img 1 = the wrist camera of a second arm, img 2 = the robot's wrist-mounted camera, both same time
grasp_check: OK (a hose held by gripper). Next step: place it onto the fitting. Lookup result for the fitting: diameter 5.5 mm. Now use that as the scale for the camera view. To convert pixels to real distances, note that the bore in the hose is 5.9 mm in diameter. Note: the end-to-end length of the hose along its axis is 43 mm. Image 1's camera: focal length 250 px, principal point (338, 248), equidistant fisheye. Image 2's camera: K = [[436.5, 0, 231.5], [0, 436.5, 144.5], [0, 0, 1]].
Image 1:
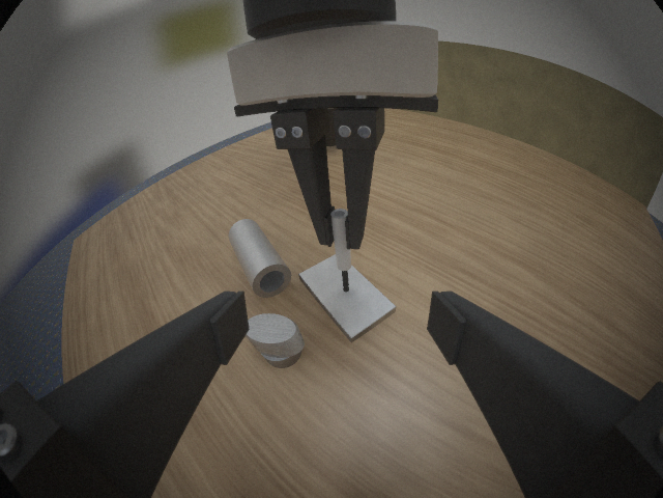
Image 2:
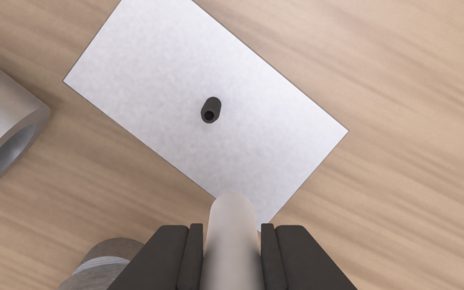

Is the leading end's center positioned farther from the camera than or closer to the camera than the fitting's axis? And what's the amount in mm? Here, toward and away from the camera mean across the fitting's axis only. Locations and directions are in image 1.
19.4 mm closer

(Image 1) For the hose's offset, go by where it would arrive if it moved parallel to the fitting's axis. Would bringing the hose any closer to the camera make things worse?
Yes
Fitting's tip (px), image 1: (344, 269)
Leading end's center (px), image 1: (344, 265)
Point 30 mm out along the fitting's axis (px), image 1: (342, 241)
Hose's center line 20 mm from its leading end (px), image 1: (342, 243)
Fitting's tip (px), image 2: (209, 115)
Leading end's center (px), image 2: (232, 213)
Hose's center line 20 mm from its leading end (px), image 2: (232, 252)
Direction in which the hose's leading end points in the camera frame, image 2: [0.00, -0.20, 0.98]
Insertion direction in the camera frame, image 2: [0.00, -0.20, 0.98]
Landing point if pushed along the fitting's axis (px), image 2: (232, 180)
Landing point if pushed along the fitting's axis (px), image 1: (346, 288)

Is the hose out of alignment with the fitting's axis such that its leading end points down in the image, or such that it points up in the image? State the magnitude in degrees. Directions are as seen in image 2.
0 degrees
